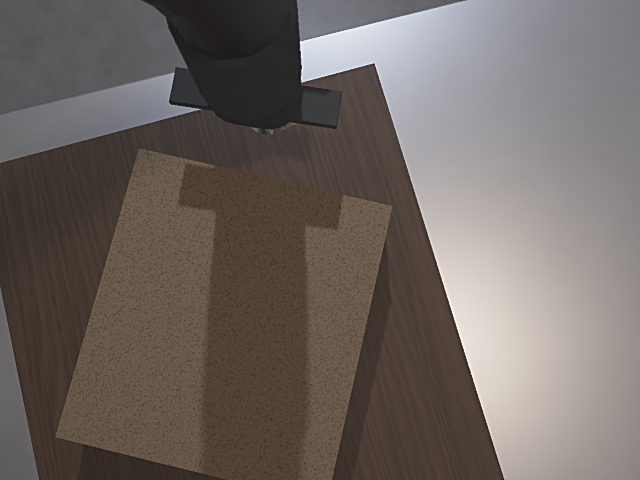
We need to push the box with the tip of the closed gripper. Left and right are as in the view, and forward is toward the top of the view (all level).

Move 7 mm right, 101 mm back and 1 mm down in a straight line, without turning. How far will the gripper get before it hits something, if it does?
About 37 mm
